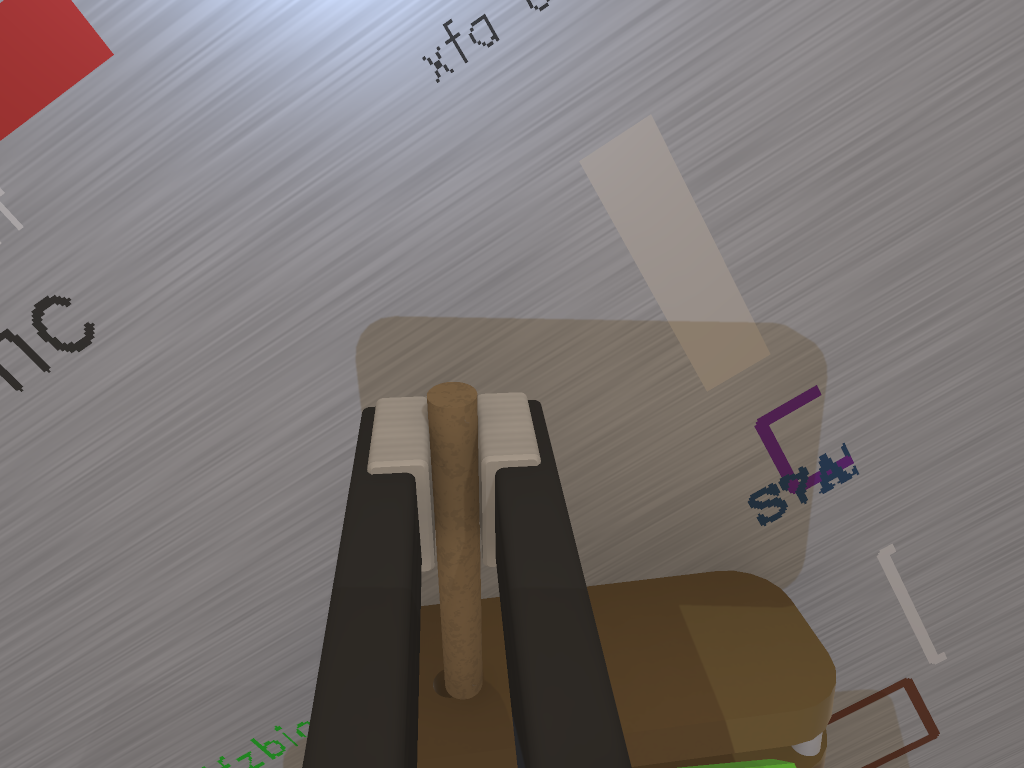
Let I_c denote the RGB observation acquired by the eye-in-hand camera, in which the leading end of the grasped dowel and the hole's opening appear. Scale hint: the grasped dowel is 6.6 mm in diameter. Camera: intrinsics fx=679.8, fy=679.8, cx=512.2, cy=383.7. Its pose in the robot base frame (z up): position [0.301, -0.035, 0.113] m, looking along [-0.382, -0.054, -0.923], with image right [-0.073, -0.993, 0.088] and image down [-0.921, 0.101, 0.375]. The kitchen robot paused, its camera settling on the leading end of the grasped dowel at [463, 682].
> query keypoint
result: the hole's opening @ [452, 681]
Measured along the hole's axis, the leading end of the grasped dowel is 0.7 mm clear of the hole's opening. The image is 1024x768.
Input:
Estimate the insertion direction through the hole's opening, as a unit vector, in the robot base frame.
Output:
[-1.00, 0.00, 0.00]
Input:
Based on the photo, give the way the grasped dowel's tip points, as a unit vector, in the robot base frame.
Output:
[-0.99, 0.07, -0.15]
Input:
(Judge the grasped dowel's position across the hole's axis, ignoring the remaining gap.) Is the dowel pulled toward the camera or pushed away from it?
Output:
pulled
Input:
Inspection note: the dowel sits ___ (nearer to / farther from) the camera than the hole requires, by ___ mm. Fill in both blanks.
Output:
Nearer to, 1.3 mm
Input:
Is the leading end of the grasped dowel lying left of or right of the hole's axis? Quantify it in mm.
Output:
right, 1.9 mm
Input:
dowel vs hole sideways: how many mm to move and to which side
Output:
1.9 mm, left
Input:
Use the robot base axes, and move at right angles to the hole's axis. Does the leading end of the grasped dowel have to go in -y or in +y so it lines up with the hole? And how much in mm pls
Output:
+y, 2.0 mm
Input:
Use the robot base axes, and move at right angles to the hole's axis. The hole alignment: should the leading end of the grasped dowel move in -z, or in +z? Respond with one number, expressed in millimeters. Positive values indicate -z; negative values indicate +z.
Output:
1.1
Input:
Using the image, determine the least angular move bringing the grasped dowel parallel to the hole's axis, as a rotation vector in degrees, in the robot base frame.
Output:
[0, 9, 4]
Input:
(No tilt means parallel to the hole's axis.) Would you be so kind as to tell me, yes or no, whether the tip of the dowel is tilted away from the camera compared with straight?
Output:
Yes
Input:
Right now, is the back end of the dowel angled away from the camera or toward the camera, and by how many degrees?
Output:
Toward the camera, 9 degrees
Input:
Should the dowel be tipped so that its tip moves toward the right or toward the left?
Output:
Its tip should move toward the right.
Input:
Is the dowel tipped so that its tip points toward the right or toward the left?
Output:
Its tip points toward the left.
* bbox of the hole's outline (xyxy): [433, 666, 472, 697]
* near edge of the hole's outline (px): [454, 697]
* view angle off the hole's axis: 45°
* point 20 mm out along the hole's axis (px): [439, 590]
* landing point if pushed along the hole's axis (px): [464, 685]
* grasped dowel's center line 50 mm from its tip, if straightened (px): [429, 425]
